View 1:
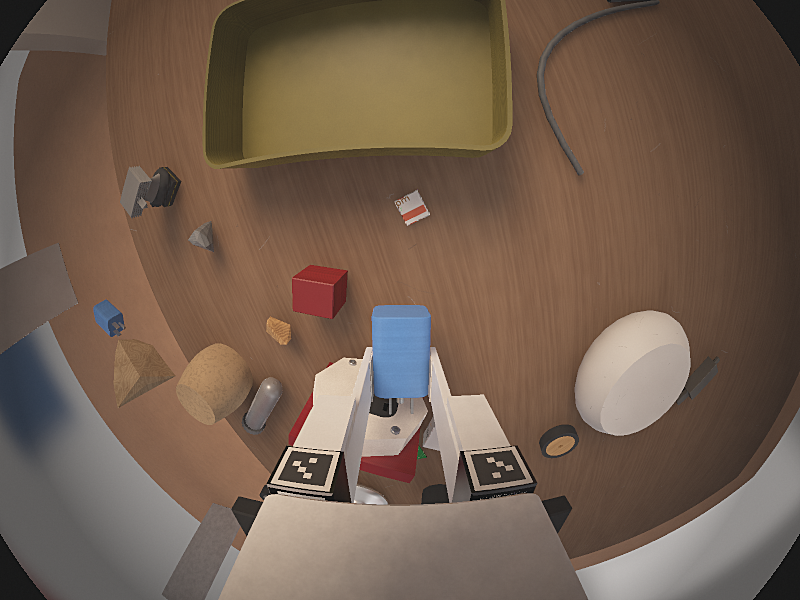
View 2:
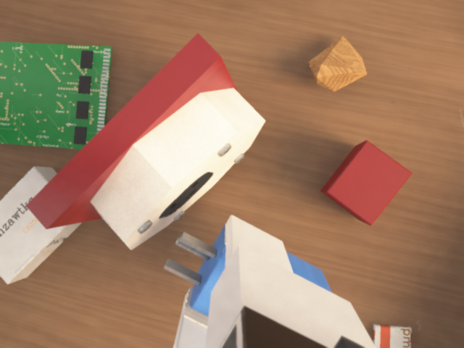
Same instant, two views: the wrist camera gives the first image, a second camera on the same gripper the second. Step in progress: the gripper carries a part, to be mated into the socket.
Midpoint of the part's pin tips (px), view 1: [400, 407]
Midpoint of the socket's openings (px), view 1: [378, 398]
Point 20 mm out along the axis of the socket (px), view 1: [385, 377]
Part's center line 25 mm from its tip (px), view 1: [400, 370]
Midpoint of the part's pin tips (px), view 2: [175, 244]
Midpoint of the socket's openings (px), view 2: [187, 195]
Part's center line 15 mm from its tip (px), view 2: [209, 261]
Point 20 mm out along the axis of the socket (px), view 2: [219, 229]
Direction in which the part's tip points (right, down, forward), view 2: [-0.88, -0.47, -0.09]
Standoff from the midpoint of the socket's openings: 13 mm
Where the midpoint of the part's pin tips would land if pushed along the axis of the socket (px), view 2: [153, 220]
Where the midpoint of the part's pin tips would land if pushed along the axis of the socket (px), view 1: [395, 419]
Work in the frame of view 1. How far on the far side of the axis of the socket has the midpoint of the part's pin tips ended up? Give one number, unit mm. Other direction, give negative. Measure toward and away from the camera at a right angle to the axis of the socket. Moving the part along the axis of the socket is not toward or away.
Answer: -13
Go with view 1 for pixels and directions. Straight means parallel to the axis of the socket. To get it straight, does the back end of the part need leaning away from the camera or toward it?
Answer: Toward the camera
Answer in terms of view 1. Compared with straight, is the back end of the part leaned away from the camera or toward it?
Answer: Away from the camera
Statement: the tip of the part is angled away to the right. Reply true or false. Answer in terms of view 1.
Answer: true
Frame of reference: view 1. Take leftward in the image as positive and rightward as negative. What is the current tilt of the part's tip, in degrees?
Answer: -19°
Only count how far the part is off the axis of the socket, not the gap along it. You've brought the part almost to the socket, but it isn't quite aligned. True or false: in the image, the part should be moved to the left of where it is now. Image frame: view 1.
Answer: True
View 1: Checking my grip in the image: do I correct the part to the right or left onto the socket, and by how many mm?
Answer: Left, 15 mm
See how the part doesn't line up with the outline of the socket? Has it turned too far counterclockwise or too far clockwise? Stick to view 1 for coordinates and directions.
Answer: counterclockwise
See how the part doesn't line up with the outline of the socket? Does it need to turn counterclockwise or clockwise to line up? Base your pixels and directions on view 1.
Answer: clockwise
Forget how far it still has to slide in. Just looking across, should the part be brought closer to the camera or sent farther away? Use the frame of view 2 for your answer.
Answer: farther away
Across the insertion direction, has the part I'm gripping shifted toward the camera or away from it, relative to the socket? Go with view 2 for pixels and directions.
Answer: It has shifted toward the camera.
